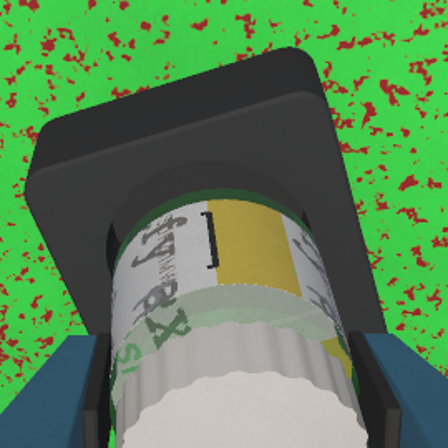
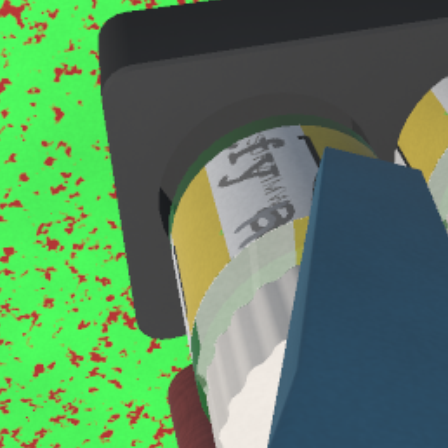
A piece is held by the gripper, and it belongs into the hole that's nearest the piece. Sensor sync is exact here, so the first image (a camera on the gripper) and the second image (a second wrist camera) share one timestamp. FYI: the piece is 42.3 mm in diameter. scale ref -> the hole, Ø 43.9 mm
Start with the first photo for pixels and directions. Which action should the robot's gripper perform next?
Tilt the piece's back end 2.1 deg left, pivoting on its leading end. Move the piece 1.3 mm left. Then slide it straight in.
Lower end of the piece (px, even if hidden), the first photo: [216, 274]
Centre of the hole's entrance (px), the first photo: [209, 253]
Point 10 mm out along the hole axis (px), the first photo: [210, 279]
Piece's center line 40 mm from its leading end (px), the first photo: [234, 406]
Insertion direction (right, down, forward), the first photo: [0.01, -0.55, 0.83]
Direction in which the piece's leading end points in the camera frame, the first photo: [-0.03, -0.55, 0.83]
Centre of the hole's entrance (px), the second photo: [270, 190]
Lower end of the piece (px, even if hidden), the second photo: [279, 208]
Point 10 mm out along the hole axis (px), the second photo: [280, 220]
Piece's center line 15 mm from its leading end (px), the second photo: [297, 255]
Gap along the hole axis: 8.1 mm
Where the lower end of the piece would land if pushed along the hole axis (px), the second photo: [271, 184]
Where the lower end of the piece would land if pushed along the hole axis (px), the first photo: [215, 252]
